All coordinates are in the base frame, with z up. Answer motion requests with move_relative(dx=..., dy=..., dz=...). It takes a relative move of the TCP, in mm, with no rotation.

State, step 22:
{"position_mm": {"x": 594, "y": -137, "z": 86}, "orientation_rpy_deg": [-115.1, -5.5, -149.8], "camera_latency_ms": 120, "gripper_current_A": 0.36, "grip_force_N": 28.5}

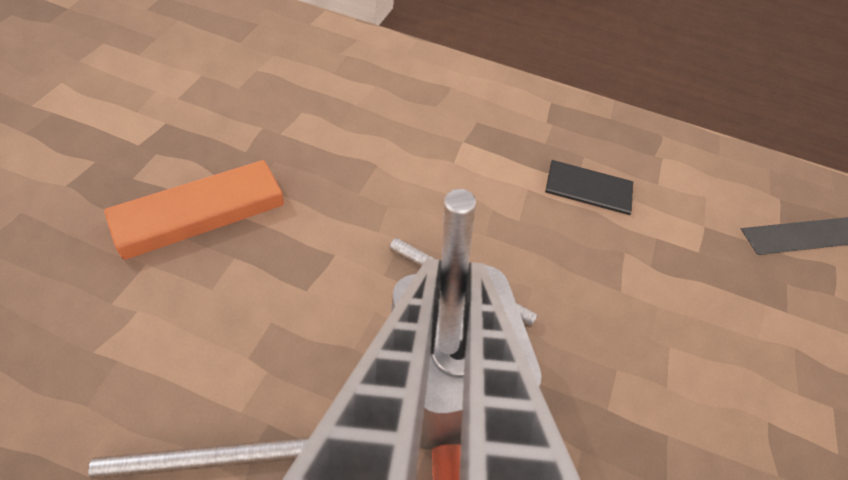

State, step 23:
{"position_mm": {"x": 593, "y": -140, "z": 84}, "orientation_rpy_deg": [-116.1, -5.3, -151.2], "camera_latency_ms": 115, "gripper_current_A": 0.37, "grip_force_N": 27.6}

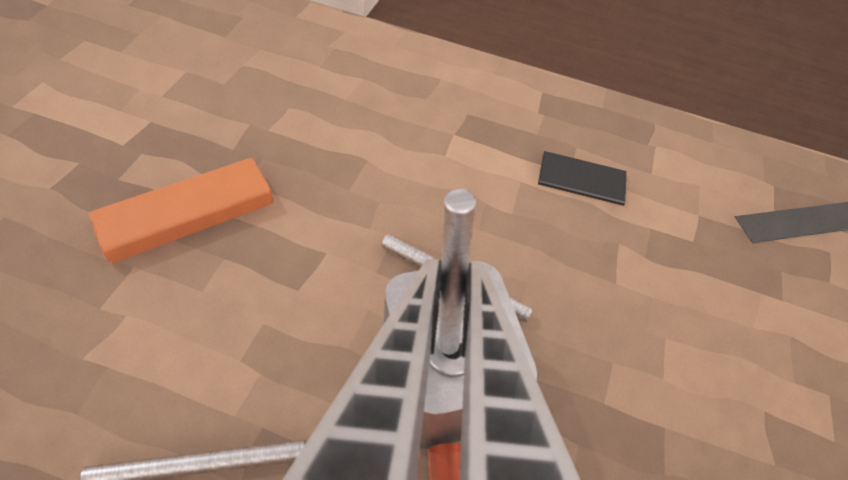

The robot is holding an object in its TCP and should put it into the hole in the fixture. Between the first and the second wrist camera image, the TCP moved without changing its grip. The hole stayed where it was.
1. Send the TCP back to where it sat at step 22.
move_relative(dx=1, dy=3, dz=2)
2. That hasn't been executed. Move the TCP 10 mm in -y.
move_relative(dx=0, dy=-10, dz=0)
